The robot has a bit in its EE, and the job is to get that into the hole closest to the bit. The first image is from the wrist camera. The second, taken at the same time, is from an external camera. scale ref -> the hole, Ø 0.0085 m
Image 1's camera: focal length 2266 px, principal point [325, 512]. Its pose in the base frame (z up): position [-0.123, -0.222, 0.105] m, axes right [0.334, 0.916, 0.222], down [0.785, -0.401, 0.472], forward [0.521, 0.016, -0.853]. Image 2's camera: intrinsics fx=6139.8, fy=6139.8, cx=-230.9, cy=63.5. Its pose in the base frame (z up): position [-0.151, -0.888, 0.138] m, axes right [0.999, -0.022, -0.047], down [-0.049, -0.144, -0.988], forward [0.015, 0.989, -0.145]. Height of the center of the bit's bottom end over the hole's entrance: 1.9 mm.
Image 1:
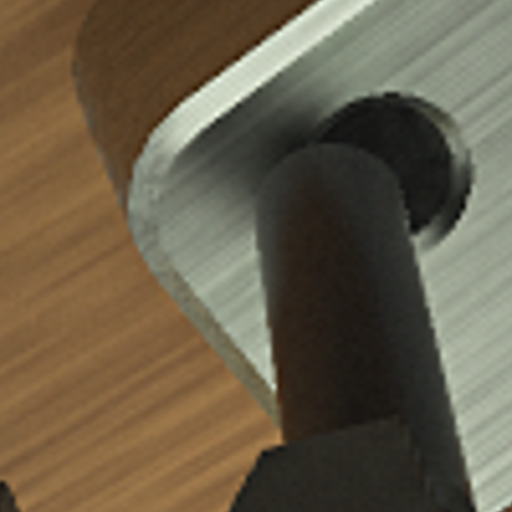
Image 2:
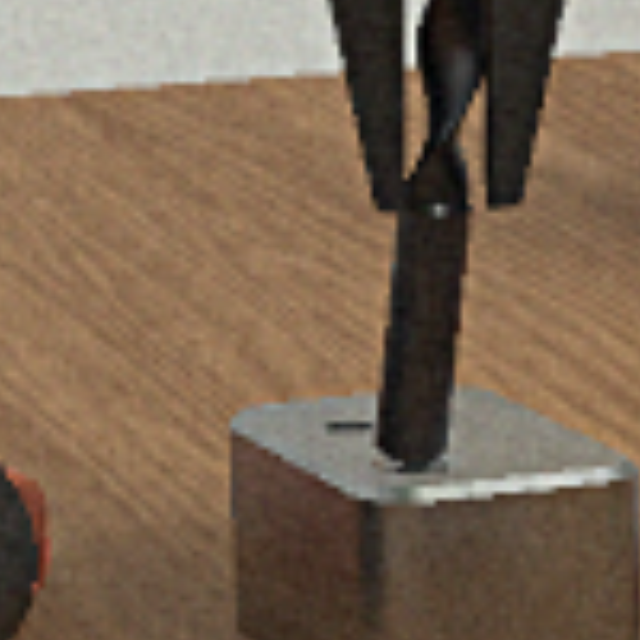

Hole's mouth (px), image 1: [384, 182]
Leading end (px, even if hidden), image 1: [326, 203]
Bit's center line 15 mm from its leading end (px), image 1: [355, 355]
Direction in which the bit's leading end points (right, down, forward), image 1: [-0.09, -0.61, 0.78]
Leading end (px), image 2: [409, 453]
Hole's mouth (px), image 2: [415, 462]
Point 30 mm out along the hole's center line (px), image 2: [407, 201]
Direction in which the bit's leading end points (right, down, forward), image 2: [-0.06, 0.95, 0.31]
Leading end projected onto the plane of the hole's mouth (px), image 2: [410, 469]
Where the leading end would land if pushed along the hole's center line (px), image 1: [319, 191]
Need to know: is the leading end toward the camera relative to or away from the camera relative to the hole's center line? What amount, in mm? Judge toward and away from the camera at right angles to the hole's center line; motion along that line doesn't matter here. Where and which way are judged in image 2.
Toward, 3.7 mm
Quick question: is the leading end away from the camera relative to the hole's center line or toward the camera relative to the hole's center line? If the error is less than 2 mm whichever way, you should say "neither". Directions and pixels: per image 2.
Toward
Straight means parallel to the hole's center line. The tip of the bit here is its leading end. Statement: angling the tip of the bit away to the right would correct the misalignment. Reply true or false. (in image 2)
true
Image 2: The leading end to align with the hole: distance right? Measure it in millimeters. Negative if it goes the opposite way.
+0.6
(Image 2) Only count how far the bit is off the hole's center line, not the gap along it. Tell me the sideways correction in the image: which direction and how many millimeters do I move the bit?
Right, 0.6 mm
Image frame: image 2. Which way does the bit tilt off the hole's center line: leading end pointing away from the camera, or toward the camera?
Away
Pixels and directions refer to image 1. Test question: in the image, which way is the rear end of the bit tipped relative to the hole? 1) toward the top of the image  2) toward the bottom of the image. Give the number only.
2
